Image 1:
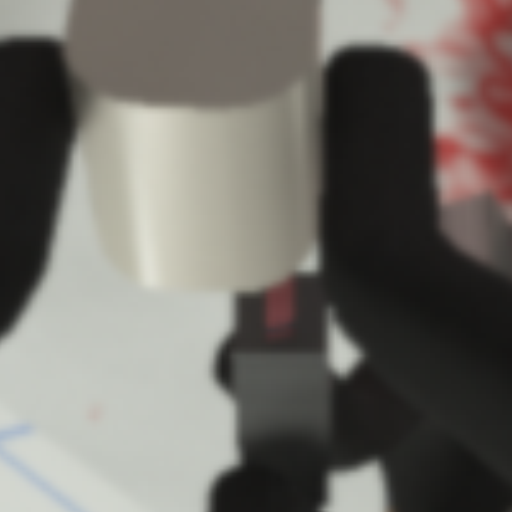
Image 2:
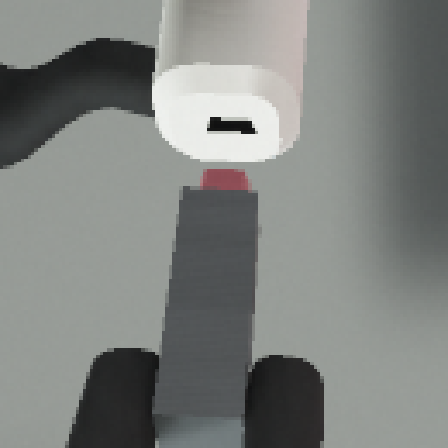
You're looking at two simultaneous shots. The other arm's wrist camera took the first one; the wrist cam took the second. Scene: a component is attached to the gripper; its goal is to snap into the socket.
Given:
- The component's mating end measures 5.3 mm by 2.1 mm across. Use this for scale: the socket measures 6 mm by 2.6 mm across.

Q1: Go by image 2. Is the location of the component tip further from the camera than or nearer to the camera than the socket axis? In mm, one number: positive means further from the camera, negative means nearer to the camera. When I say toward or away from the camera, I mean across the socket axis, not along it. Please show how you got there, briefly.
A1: Image 2: leading end at [225, 174], socket at [230, 125]
Image 1: leading end at [279, 279], socket at [221, 206]
Let g be the gap along the axis, d the offset away from image 2's camera, and s the offset to the right in image 2
s ≈ -0.1 mm
In image 2 it looks 5.1 mm out along the axis: 0.77 g + 0.63 d = 5.1
In image 1 it looks 4.1 mm across the axis (right is positive): -1.0 d + 0.01 s = 4.1
Solving: g = 10.0 mm, d = -4.1 mm
So: -4.1
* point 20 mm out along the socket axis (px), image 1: [232, 351]
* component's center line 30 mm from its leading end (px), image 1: [286, 464]
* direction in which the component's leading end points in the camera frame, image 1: [0.02, -0.62, -0.78]
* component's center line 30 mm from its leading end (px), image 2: [200, 432]
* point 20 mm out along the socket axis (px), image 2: [216, 276]
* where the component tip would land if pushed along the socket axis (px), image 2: [232, 101]
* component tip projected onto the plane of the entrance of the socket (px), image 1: [276, 203]
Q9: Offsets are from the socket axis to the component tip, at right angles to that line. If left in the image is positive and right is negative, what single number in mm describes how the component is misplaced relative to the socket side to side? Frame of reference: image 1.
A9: -4.1 mm
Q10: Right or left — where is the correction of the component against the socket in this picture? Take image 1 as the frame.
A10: Left
